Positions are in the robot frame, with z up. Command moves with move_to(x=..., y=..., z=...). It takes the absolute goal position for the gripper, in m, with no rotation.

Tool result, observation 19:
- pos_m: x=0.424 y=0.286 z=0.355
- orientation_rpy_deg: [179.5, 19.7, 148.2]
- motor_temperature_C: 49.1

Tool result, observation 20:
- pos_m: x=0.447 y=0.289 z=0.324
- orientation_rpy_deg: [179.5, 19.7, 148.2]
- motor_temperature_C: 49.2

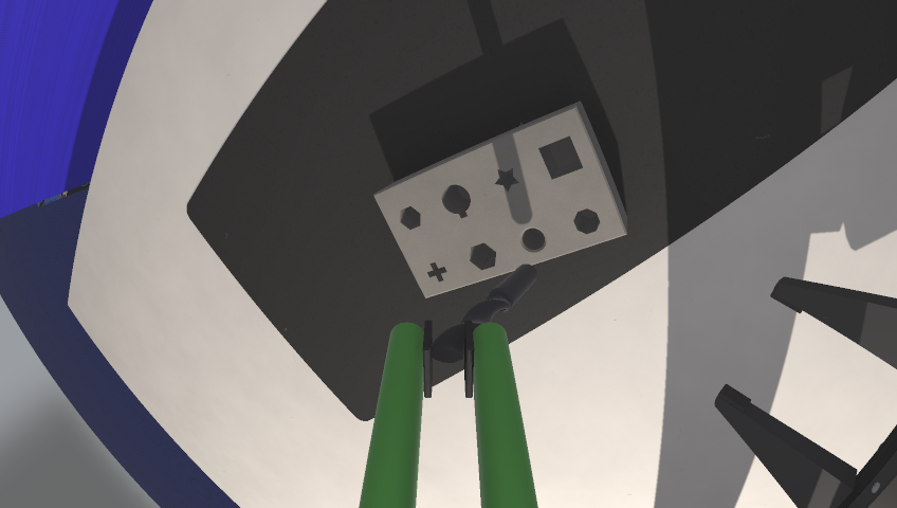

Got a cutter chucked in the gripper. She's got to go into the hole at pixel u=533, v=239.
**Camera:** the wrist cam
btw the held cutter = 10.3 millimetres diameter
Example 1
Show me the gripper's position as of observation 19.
x=0.424 y=0.286 z=0.355

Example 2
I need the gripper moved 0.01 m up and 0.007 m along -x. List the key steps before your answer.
Now at x=0.447 y=0.289 z=0.324
Move by x=-0.007 y=0.000 z=0.010
x: 0.447 - 0.007 = 0.440
y: 0.289 + 0.000 = 0.289
z: 0.324 + 0.010 = 0.334
=> move_to(x=0.440, y=0.289, z=0.334)

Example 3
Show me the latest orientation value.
[179.5, 19.7, 148.2]
